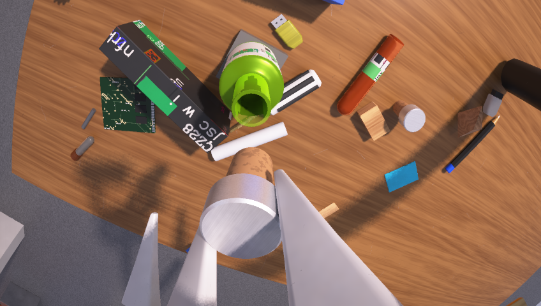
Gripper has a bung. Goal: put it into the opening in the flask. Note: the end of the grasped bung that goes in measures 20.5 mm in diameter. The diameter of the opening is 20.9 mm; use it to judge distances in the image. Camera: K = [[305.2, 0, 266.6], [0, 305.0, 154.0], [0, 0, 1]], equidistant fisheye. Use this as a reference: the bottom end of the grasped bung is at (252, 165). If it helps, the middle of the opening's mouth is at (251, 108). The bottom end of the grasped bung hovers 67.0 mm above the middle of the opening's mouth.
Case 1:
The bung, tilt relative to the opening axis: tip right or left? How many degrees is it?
Right, 5°
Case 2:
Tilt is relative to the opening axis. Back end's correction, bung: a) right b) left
a
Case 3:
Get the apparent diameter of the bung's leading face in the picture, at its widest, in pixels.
41 px
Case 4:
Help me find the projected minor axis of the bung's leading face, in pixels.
34 px
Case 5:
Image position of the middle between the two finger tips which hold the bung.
(243, 192)
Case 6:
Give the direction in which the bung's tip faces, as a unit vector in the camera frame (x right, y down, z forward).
[0.05, -0.50, 0.86]
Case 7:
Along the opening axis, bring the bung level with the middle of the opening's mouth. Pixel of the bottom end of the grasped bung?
(251, 110)
